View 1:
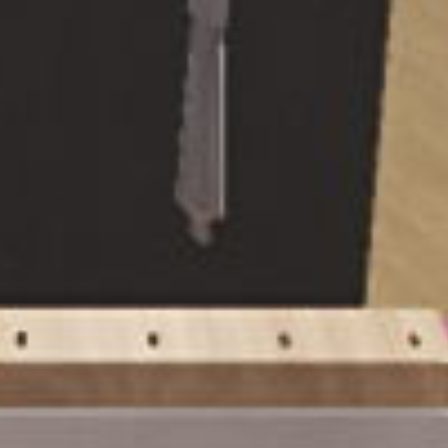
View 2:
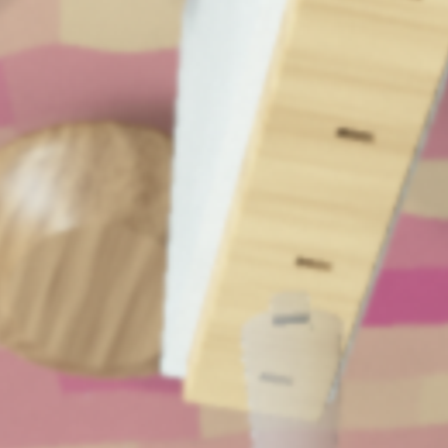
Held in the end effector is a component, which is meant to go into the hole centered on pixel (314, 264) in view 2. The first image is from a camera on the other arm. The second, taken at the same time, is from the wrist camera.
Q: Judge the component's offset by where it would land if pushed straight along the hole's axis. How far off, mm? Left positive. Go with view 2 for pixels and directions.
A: 3.1 mm
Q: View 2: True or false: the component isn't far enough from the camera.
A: True
